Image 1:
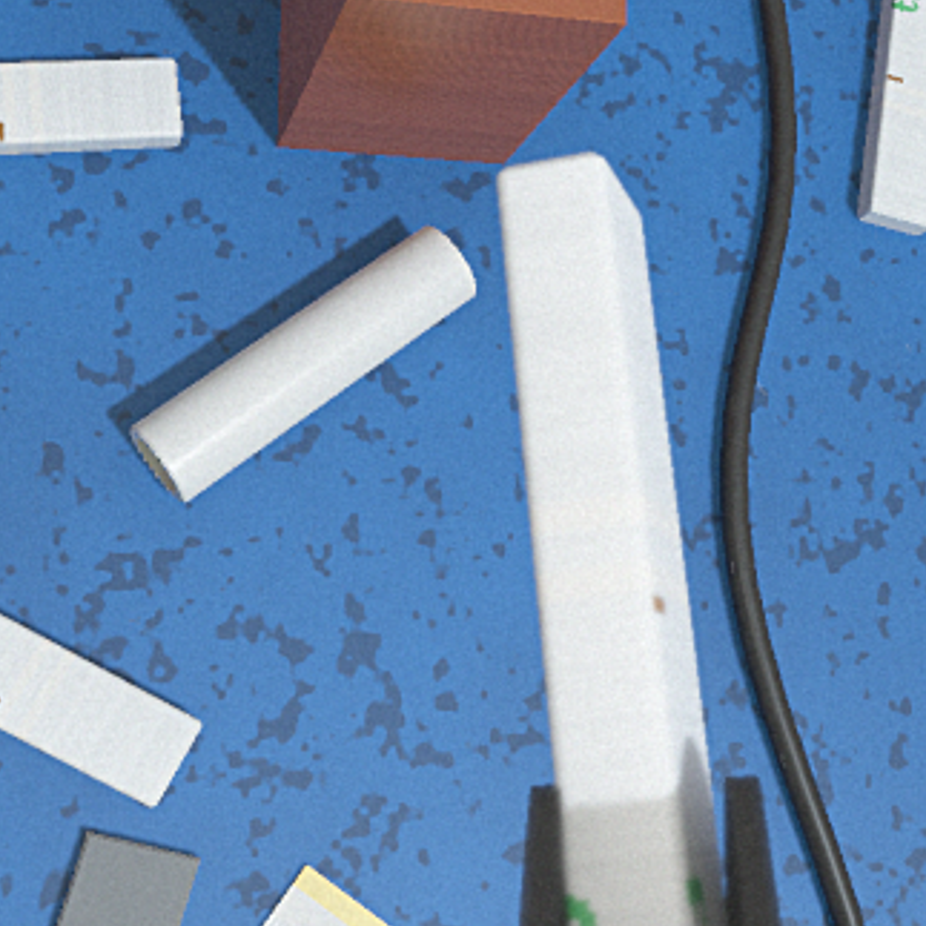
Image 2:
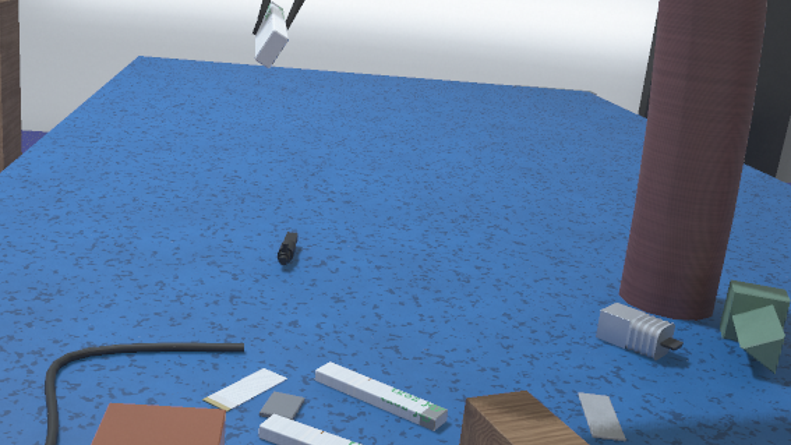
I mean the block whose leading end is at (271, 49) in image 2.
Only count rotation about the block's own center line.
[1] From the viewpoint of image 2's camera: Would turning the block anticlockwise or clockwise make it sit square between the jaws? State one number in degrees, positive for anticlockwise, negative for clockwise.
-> 10.7
